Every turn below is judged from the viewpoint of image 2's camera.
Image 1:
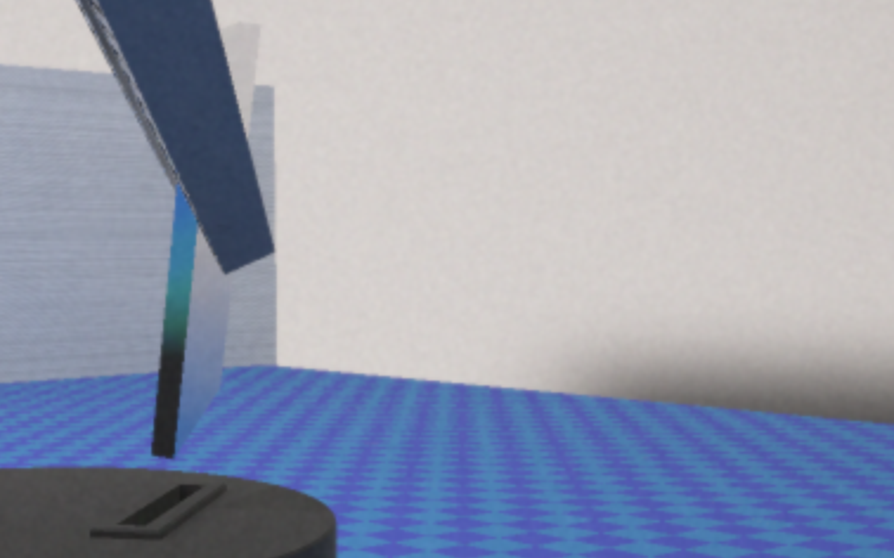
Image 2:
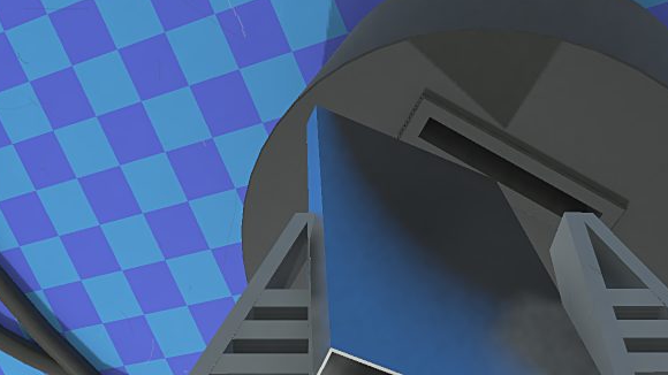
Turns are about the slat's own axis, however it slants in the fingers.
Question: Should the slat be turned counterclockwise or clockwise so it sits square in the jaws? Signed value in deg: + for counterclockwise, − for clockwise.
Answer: 23
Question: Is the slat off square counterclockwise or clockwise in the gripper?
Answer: clockwise
